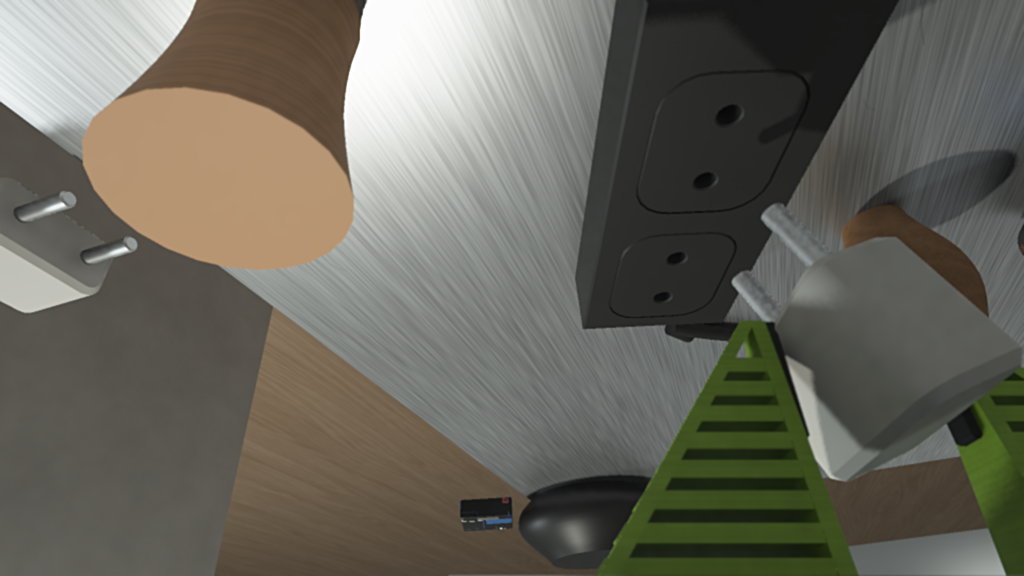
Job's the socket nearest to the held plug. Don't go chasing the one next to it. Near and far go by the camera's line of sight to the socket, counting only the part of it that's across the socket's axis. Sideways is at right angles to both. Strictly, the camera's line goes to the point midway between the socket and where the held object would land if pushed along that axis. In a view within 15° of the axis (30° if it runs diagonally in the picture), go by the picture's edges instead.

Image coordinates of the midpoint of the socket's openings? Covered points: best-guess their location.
[716, 150]
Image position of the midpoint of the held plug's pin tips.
[753, 245]
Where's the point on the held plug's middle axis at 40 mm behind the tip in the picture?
[912, 417]
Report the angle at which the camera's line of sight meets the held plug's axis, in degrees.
64 degrees
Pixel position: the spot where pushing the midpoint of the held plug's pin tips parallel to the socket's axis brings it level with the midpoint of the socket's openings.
[716, 150]
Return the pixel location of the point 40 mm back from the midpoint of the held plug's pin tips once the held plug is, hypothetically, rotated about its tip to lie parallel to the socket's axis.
[831, 439]
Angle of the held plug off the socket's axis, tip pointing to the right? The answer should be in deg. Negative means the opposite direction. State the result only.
-18
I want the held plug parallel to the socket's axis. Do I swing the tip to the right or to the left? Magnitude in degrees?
right, 18 degrees
